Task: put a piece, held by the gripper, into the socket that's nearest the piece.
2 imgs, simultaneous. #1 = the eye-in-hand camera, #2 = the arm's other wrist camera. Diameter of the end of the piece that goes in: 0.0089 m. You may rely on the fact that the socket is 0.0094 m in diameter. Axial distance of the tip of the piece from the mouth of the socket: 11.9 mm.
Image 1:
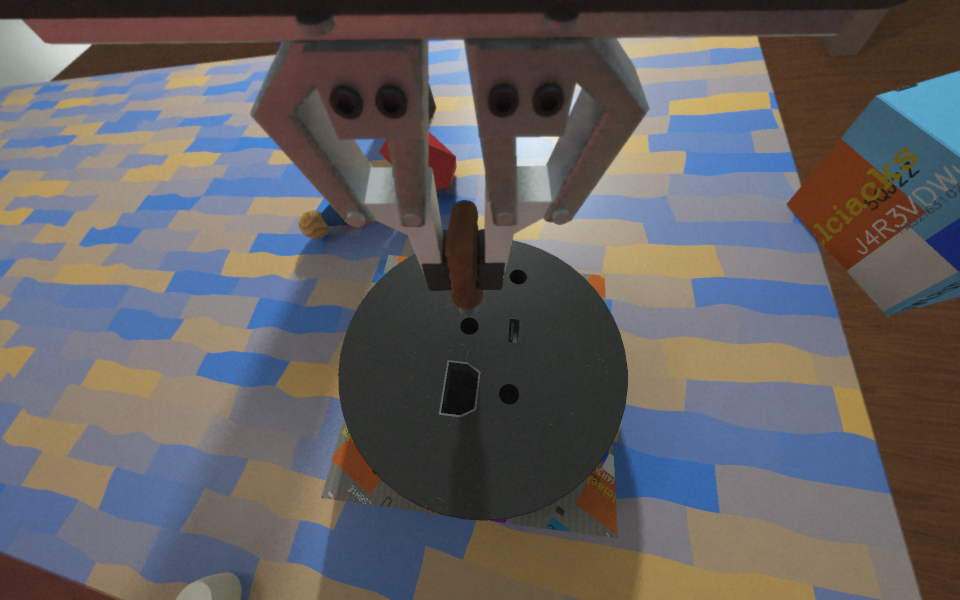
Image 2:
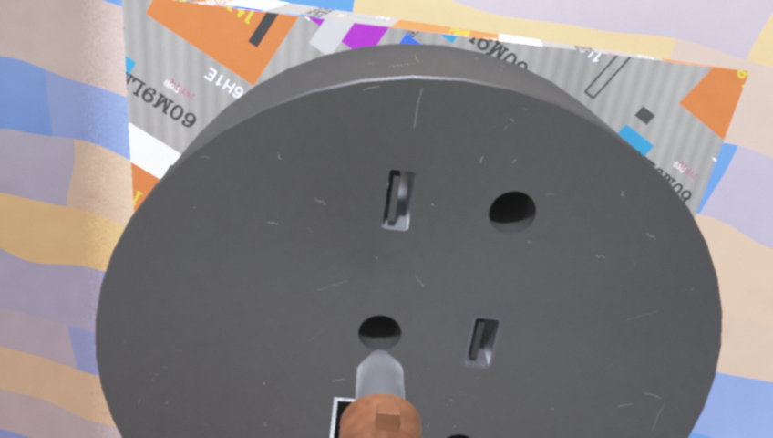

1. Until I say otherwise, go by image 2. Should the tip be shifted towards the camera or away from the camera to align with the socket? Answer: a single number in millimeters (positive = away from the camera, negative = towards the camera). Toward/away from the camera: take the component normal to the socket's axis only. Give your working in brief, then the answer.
Image 2: tip at (379, 359), socket at (379, 333)
Image 1: tip at (468, 311), socket at (469, 326)
Let g be the gap along the axis, d the offset away from image 2's camera, and s the offset to the right in image 2
s ≈ -0.1 mm
In image 2 it looks 5.0 mm out along the axis: 0.59 g + 0.81 d = 5.0
In image 1 it looks 6.9 mm out along the axis: 0.38 g - 0.92 d - 0.07 s = 6.9
Solving: g = 12.0 mm, d = -2.5 mm
=> +2.5
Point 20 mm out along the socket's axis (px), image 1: (468, 309)
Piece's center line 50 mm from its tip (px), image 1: (463, 252)
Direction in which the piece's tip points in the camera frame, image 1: [0.00, 0.45, 0.89]
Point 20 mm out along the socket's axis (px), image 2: (380, 397)
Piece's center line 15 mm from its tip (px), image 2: (380, 414)
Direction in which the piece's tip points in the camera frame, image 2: [-0.01, -0.42, 0.91]
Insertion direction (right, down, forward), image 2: [-0.01, -0.42, 0.91]
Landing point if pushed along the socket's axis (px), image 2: (379, 323)
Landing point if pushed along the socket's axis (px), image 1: (469, 321)
